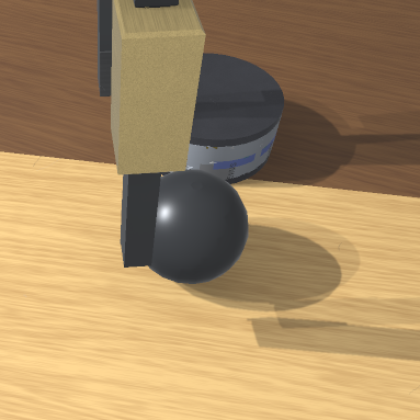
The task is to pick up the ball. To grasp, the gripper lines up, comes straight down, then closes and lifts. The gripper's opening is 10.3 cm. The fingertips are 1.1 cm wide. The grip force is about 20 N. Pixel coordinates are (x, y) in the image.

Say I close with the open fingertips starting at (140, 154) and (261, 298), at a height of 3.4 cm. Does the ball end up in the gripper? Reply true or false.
true
